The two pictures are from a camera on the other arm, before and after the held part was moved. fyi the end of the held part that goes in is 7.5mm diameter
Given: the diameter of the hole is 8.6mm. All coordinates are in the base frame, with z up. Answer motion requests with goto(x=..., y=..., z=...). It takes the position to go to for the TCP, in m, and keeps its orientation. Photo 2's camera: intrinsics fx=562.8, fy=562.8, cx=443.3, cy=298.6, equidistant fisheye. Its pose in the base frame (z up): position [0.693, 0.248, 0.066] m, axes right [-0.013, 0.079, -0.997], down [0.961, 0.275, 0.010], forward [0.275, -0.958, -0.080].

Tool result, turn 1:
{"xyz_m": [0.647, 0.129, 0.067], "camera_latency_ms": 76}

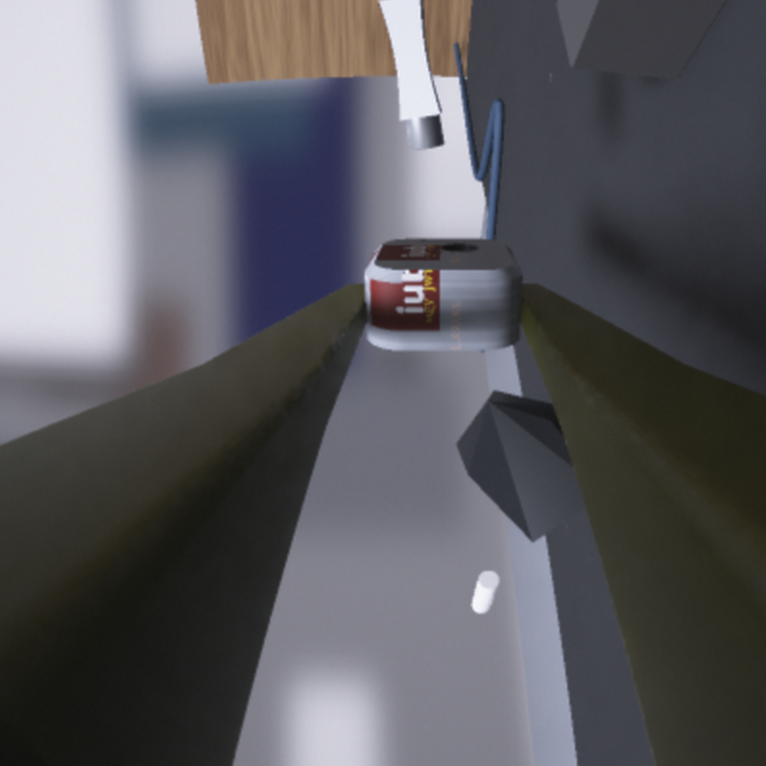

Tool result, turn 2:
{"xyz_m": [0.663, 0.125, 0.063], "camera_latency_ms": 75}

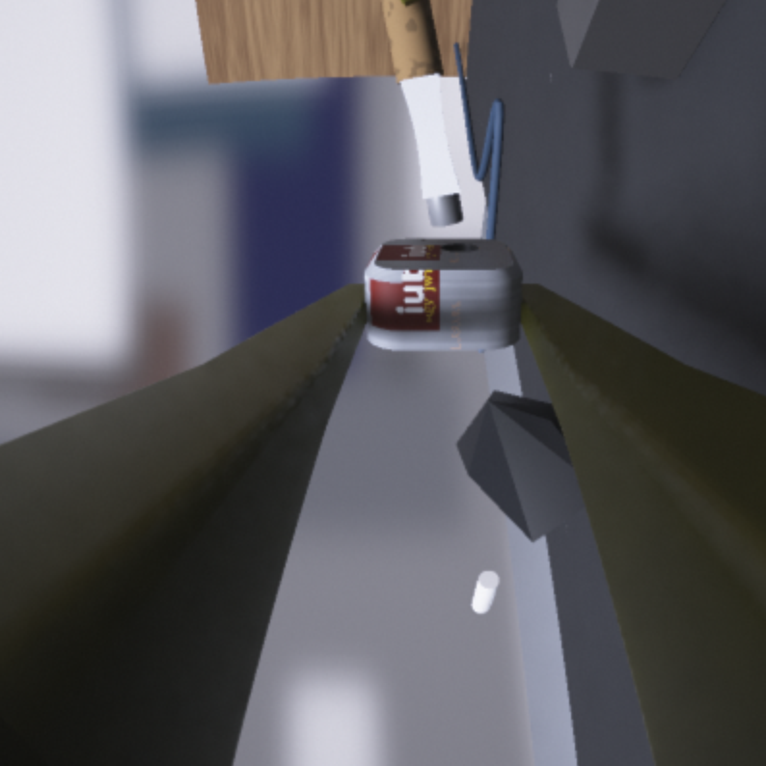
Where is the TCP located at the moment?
[0.663, 0.125, 0.063]

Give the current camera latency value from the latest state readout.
75 ms

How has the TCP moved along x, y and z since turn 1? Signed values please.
[0.016, -0.004, -0.004]
